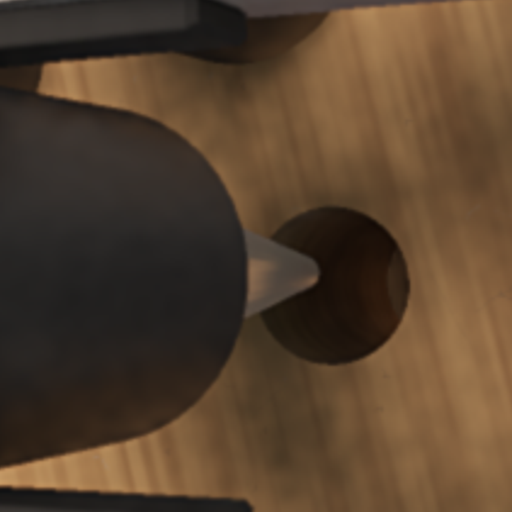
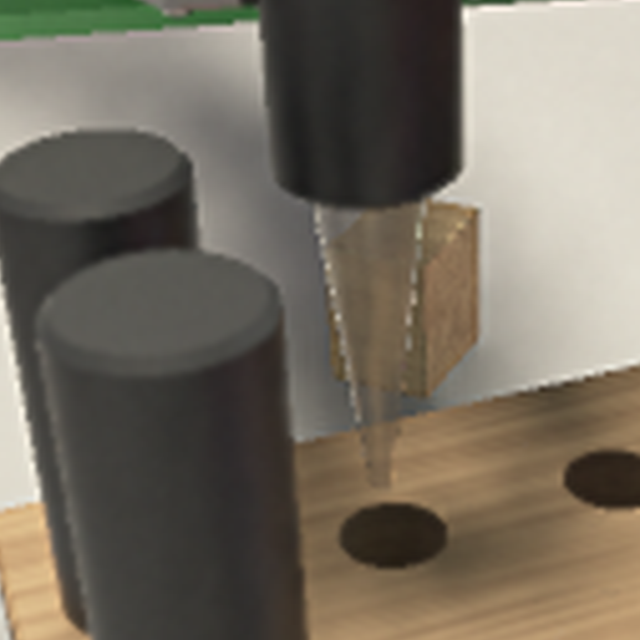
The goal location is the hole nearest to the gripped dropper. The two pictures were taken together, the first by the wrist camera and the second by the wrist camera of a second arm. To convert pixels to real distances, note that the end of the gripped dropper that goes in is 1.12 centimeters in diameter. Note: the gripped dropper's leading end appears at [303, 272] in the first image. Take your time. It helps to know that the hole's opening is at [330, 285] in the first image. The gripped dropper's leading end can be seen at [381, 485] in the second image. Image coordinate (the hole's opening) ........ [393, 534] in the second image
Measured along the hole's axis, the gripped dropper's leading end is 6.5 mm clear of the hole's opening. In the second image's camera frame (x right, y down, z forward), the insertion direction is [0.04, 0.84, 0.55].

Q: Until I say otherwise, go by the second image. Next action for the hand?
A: Move the gripped dropper 1.1 mm right. Then guide it straight in.
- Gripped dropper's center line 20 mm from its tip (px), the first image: [199, 274]
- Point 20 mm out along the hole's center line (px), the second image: [387, 375]
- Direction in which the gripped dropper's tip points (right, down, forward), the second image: [0.04, 0.84, 0.53]
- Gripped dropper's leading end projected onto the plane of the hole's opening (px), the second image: [383, 534]
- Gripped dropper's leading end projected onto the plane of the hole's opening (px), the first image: [332, 271]
